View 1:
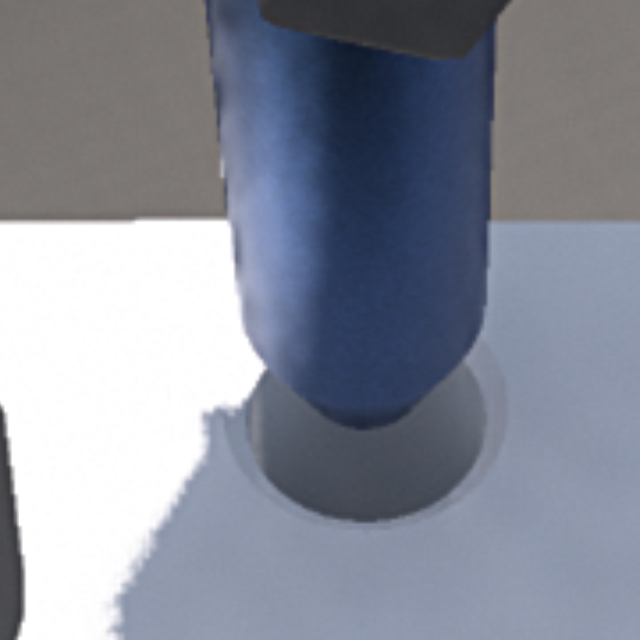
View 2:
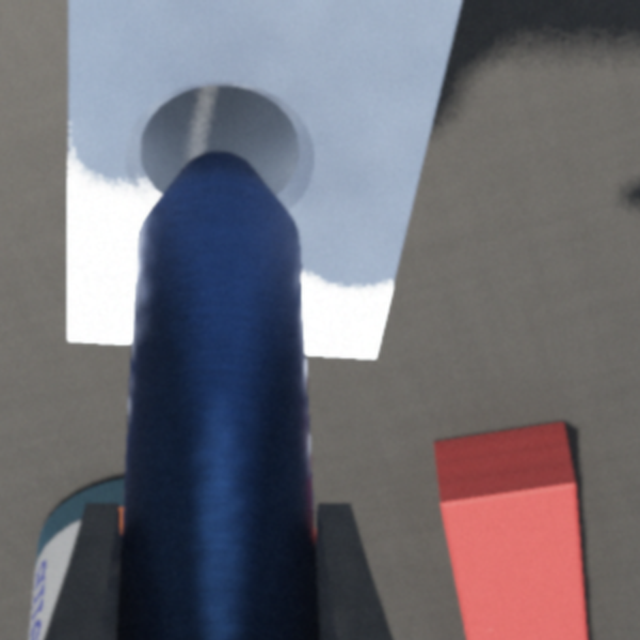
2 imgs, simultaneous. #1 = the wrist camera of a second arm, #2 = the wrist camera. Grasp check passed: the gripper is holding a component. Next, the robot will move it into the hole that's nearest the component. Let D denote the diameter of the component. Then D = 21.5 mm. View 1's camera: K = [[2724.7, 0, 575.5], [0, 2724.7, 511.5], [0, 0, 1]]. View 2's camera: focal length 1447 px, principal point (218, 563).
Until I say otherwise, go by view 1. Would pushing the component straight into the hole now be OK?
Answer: Yes. It's lined up and straight, so guide it straight in.
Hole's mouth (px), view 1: (366, 406)
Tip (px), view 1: (364, 379)
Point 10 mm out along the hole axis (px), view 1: (364, 346)
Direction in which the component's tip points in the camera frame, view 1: [-0.05, 0.50, 0.86]
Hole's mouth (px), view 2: (219, 162)
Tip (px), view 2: (218, 183)
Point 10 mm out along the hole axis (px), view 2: (219, 210)
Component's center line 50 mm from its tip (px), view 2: (218, 463)
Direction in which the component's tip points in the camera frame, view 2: [0.00, -0.81, 0.59]
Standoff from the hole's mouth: 4.3 mm
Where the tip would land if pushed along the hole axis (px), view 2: (218, 162)
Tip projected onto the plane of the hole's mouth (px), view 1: (365, 405)
